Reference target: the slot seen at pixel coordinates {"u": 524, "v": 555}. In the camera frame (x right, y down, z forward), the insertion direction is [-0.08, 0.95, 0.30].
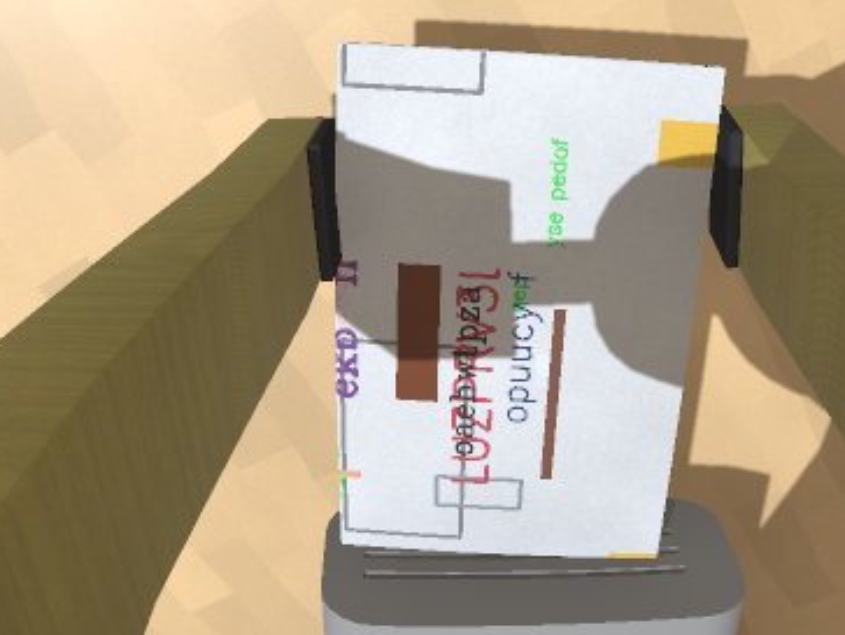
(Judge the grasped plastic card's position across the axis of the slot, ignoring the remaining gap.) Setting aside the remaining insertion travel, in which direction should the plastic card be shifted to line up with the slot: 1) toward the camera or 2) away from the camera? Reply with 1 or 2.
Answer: 2
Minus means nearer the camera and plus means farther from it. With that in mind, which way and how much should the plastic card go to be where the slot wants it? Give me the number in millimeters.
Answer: +1 mm
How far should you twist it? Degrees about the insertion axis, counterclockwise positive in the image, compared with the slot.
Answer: +5
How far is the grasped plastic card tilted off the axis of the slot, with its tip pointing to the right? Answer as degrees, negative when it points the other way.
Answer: 0
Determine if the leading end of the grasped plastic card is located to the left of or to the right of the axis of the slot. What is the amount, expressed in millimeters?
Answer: Left, 4 mm
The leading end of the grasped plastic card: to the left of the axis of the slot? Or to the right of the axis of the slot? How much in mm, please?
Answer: Left, 4 mm
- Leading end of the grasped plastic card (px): [499, 553]
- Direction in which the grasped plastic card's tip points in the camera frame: [-0.08, 0.95, 0.30]
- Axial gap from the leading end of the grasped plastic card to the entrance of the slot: 1 mm
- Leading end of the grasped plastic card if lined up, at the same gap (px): [524, 550]
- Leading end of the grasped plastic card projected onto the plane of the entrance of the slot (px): [499, 558]
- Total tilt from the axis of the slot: 0°
